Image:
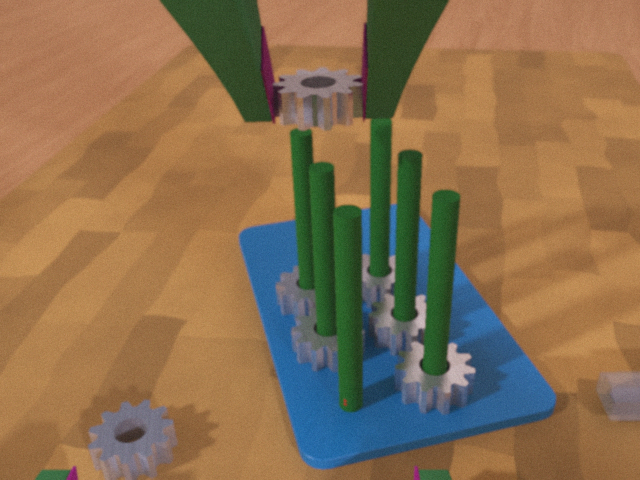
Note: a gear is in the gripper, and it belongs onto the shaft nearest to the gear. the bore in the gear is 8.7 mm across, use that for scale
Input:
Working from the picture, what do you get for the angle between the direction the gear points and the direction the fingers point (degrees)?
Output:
42
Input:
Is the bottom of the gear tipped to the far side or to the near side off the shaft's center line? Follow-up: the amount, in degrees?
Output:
0°
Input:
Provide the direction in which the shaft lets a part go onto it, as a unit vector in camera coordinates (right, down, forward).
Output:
[0.04, 0.85, 0.53]
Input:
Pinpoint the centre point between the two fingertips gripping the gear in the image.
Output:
(318, 103)
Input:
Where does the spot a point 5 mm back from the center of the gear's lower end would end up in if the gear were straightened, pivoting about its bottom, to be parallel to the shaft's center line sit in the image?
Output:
(318, 94)
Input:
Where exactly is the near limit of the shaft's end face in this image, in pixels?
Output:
(321, 172)
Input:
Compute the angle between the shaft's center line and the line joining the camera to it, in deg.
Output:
64
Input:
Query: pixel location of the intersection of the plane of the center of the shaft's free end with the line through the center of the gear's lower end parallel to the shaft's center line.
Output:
(321, 168)
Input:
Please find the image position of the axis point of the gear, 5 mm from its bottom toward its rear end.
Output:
(318, 94)
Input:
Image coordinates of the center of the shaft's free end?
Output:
(321, 167)
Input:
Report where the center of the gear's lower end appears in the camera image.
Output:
(319, 113)
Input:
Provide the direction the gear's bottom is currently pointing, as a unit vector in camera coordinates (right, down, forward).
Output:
[0.04, 0.85, 0.53]
